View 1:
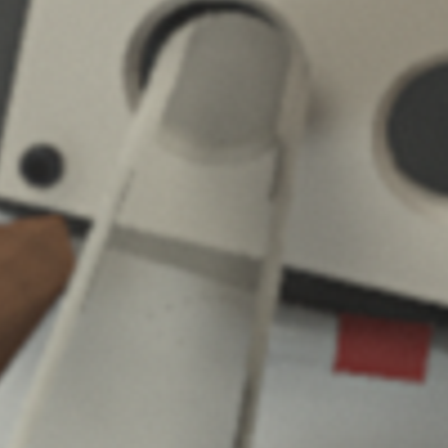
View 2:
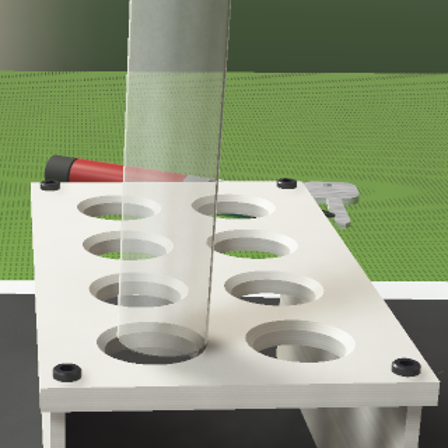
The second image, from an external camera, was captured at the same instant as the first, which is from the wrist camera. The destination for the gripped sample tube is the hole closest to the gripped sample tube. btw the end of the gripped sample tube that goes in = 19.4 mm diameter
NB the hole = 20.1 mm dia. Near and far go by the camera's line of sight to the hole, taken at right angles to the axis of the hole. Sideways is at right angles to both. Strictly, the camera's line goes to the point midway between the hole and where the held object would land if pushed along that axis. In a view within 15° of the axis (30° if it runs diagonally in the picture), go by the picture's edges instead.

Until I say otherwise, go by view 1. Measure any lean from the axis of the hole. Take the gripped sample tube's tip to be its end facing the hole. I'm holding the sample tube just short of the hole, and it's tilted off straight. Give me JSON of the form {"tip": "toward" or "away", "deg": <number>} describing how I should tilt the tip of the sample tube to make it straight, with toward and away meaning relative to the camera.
{"tip": "away", "deg": 3}
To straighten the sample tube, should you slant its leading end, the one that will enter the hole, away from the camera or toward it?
away
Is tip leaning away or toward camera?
toward
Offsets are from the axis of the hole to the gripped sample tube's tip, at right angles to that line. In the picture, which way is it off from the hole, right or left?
right
